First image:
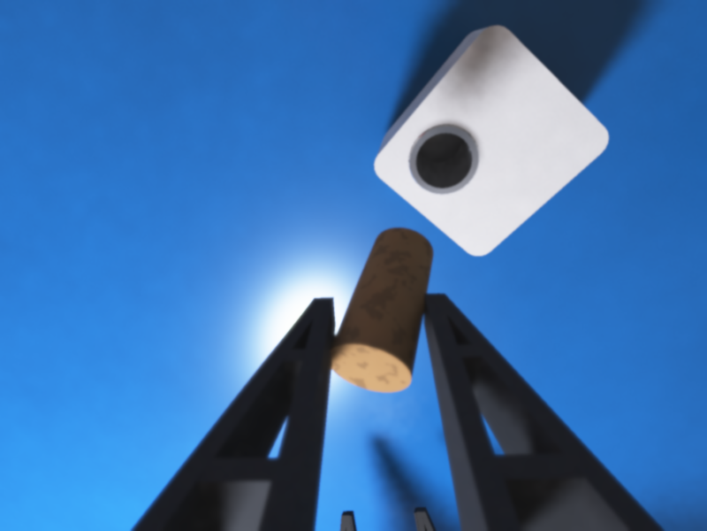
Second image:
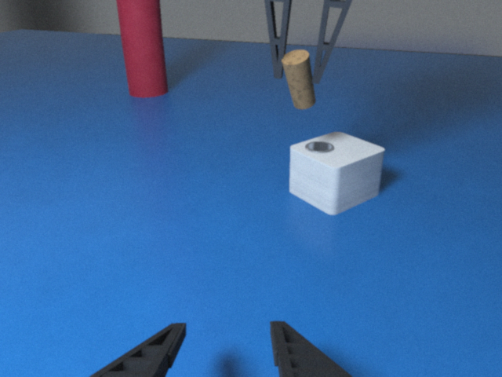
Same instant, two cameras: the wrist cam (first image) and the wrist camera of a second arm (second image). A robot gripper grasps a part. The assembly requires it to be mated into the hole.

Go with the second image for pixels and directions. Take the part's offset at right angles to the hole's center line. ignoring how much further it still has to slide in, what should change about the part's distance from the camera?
make it farther

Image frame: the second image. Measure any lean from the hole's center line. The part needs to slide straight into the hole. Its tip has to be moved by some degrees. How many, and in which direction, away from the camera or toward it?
19 degrees, toward the camera.

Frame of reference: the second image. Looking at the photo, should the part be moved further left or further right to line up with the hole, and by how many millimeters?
Further right, 12.6 mm

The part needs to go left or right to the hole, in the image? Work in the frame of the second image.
Right

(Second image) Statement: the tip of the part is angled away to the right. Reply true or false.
true
